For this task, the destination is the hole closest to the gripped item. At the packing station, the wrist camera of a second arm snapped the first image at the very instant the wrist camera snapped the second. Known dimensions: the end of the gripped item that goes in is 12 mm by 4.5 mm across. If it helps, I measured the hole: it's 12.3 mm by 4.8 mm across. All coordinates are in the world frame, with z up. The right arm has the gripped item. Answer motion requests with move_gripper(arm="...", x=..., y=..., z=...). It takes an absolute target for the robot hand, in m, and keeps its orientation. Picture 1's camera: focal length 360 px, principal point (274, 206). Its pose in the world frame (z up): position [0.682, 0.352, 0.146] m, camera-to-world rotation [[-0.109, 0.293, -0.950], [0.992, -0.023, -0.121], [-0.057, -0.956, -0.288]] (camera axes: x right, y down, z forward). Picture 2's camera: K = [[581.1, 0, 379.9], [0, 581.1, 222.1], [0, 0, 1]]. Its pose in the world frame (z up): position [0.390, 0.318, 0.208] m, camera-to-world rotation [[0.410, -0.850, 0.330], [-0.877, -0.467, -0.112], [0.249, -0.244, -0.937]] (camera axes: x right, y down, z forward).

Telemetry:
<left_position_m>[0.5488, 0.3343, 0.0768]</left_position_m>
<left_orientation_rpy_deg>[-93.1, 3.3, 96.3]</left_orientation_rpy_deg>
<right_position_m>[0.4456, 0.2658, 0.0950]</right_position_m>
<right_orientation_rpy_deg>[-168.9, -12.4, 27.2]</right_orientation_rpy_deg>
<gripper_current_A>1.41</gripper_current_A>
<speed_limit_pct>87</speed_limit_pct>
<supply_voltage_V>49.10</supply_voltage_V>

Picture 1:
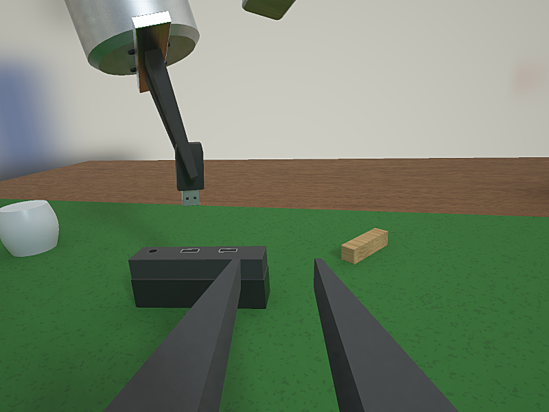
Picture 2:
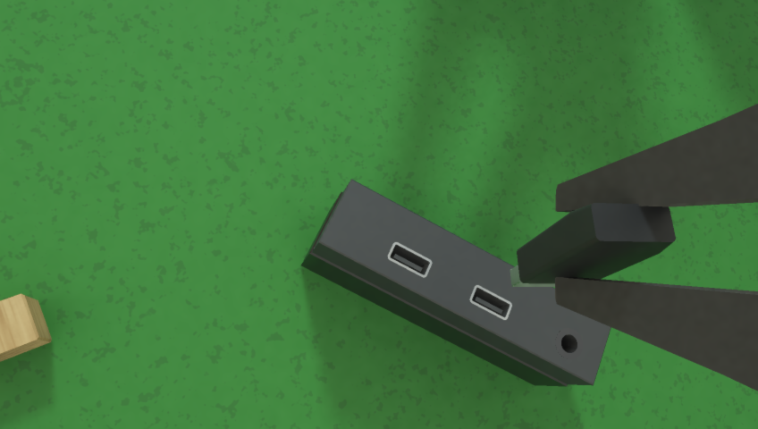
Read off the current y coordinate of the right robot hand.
0.2658 m
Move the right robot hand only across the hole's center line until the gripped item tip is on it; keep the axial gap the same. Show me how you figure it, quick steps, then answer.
Now at [0.4456, 0.2658, 0.0950]
Move by [0.0004, -0.0053, 0.0000]
x: 0.4456 + 0.0004 = 0.4460
y: 0.2658 - 0.0053 = 0.2605
z: 0.0950 + 0.0000 = 0.0950
Answer: move_gripper(arm="right", x=0.4460, y=0.2605, z=0.0950)
